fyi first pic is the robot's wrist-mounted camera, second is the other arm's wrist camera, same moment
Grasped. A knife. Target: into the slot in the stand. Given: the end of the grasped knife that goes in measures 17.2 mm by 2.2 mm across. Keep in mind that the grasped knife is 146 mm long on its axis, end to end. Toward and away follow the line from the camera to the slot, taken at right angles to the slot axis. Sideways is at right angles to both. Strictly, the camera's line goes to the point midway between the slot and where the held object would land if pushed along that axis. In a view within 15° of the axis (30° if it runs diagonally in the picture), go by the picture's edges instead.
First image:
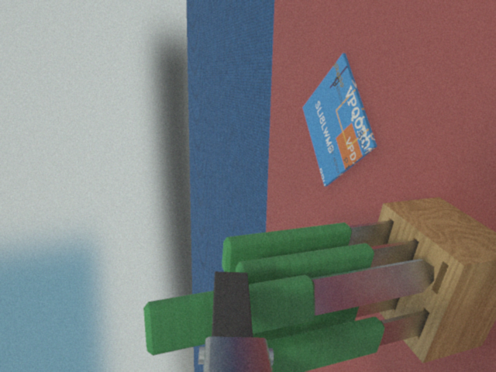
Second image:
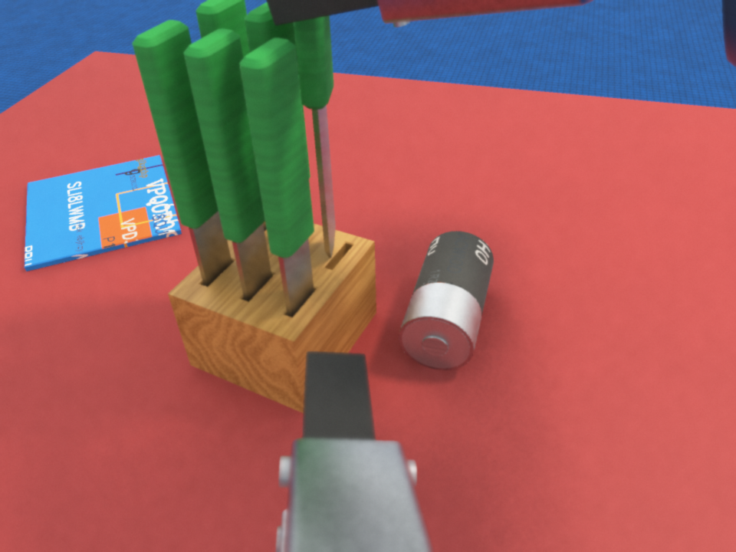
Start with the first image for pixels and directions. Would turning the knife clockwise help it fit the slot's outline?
Yes.
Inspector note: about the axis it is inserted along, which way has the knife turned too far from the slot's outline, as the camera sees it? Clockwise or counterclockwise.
counterclockwise
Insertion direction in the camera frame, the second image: [0.04, 0.76, 0.65]
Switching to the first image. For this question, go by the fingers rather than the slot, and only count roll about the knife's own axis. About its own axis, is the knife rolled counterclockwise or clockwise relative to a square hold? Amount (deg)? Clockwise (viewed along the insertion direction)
Counterclockwise, 21.2°
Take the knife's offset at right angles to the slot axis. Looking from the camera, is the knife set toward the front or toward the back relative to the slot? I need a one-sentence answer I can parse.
It is set toward the back.
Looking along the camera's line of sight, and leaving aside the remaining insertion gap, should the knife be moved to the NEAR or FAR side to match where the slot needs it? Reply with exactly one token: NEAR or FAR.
NEAR
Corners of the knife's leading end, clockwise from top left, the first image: (432, 266), (434, 266), (434, 280), (432, 280)
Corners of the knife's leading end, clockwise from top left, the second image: (331, 247), (333, 247), (331, 258), (328, 258)
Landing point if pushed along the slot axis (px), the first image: (433, 273)
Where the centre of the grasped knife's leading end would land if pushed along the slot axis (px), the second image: (331, 252)
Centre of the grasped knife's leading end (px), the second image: (331, 252)
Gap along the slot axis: 0 mm
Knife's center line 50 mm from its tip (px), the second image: (323, 152)
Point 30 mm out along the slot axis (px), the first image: (391, 287)
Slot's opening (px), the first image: (439, 278)
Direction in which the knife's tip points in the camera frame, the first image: [0.94, -0.07, 0.33]
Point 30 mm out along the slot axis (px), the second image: (334, 198)
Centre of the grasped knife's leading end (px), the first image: (433, 273)
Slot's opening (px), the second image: (338, 255)
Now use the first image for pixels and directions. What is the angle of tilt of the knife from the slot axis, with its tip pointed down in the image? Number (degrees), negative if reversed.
0.0
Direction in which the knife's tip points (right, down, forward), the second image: [0.04, 0.76, 0.65]
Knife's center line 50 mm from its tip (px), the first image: (352, 289)
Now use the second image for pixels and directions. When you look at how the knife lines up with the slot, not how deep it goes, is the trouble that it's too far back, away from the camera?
Yes
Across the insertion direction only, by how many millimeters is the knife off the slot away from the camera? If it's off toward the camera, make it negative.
+2 mm
